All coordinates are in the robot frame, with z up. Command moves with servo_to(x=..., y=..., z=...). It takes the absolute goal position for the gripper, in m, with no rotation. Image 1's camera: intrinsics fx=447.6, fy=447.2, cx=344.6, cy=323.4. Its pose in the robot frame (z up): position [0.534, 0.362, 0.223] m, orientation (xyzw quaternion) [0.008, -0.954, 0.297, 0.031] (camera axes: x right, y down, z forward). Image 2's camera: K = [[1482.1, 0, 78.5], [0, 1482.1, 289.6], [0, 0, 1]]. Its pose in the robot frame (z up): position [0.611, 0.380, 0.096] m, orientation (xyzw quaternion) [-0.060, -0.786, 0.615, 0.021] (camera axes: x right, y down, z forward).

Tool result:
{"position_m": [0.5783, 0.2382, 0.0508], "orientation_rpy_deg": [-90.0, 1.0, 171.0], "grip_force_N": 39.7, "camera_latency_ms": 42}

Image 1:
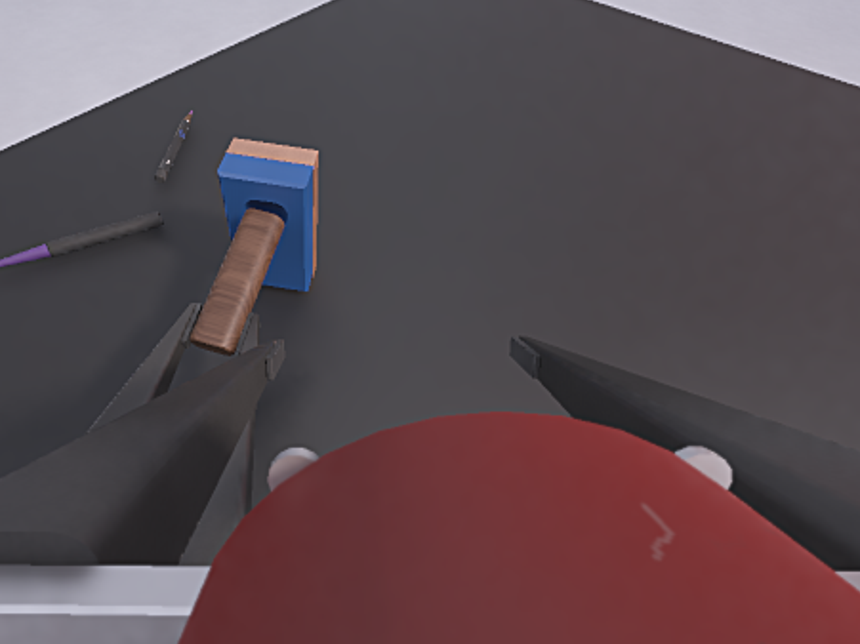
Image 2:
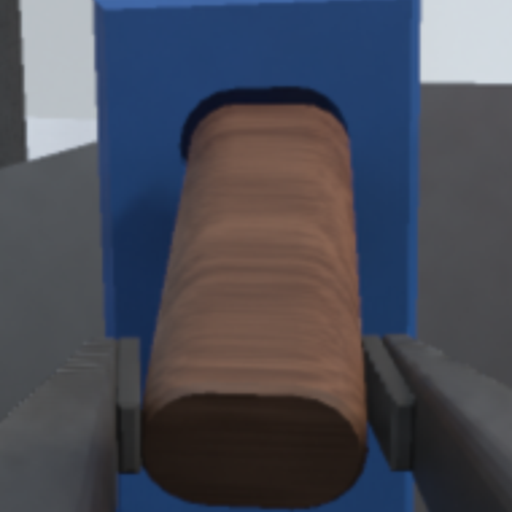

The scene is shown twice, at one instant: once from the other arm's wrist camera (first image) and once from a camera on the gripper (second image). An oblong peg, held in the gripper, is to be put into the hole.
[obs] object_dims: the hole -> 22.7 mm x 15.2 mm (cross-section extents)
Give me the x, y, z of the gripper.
[0.5783, 0.2382, 0.0508]
